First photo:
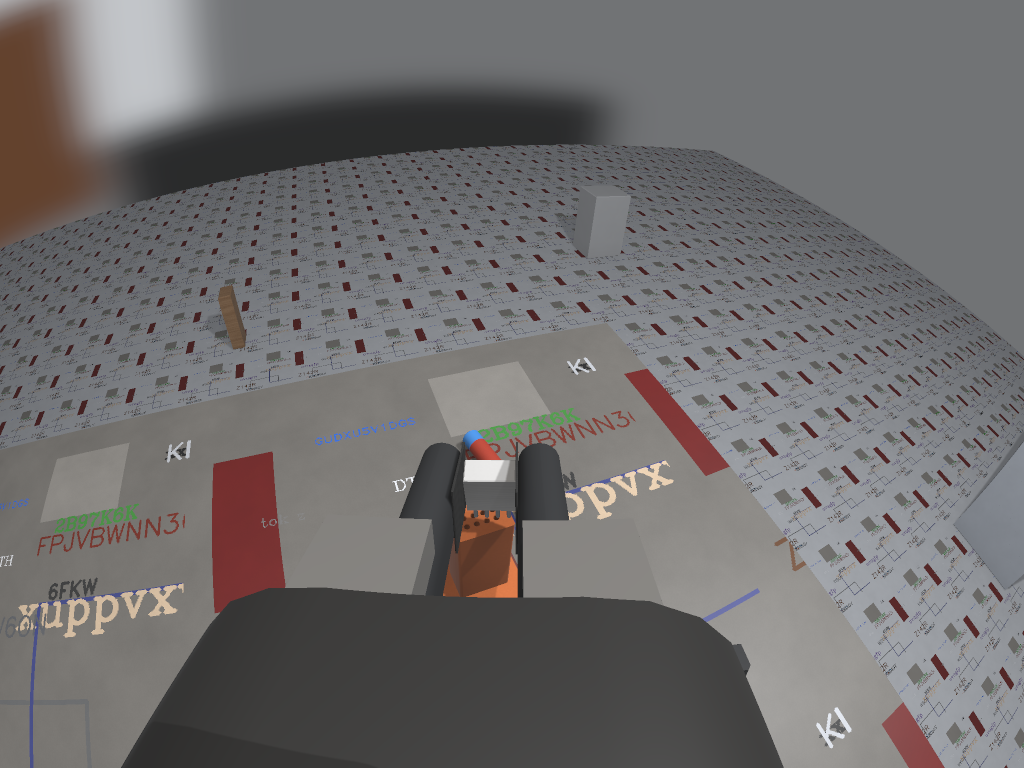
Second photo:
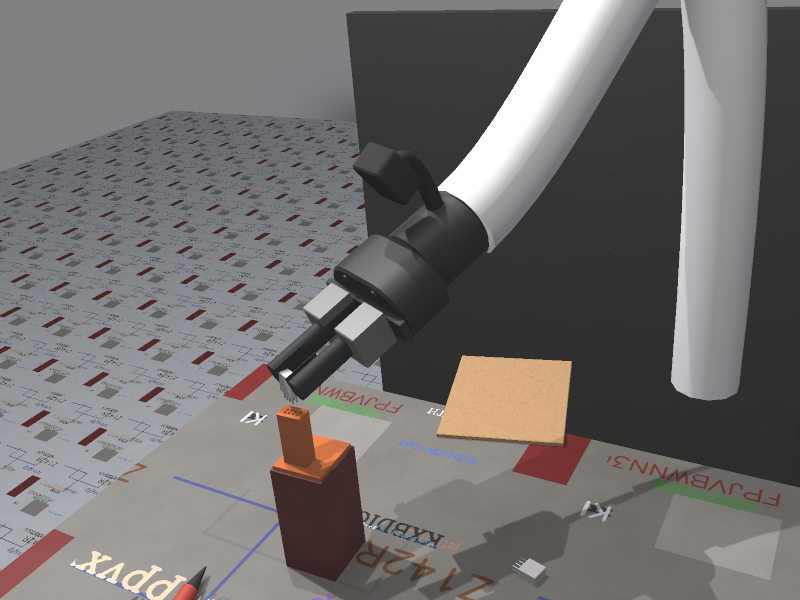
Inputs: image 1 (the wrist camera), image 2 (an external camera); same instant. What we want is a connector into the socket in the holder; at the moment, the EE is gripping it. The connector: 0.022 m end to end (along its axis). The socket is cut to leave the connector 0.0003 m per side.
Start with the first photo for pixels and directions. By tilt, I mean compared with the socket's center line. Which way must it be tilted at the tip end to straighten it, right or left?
left
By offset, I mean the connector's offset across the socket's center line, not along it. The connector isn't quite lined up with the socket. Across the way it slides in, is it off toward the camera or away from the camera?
toward
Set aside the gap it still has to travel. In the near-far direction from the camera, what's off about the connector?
It's too near the camera.
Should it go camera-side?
No.
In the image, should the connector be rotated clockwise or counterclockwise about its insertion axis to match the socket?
counterclockwise
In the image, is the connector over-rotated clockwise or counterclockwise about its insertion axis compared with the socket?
clockwise
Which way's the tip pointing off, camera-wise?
Away from the camera.
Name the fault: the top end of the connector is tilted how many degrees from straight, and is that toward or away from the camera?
2 degrees toward the camera
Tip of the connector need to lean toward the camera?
Yes
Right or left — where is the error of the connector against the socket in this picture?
Right
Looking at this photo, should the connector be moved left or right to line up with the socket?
It should be moved left.
